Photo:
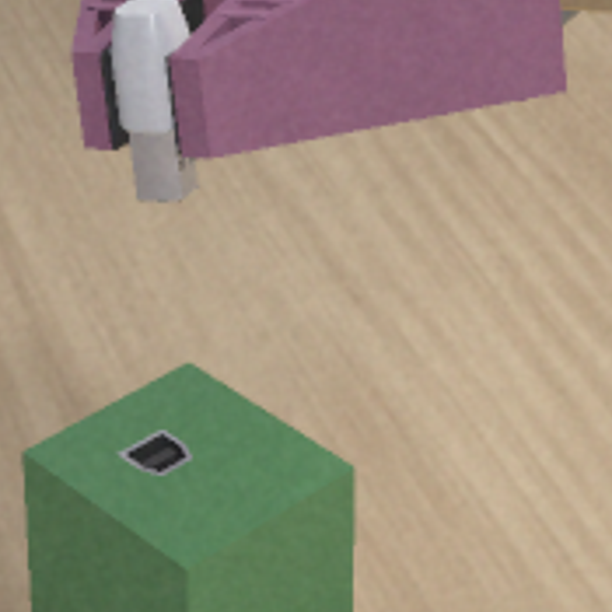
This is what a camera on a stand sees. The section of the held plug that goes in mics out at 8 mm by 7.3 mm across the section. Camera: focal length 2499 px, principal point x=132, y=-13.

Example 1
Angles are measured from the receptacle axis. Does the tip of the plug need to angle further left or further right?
Further left
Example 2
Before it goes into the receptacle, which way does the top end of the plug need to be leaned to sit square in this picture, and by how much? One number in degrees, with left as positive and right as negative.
-6°
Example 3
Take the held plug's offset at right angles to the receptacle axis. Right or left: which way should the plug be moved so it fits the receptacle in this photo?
left
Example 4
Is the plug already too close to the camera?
Yes
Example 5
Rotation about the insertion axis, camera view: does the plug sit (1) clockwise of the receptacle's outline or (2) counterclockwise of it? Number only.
2
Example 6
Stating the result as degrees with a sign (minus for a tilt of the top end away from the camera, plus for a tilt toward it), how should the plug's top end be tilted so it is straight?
+10°
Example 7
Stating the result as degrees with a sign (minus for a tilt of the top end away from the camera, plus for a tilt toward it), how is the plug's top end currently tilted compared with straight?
-10°
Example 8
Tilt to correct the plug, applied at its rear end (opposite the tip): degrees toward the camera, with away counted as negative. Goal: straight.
10°
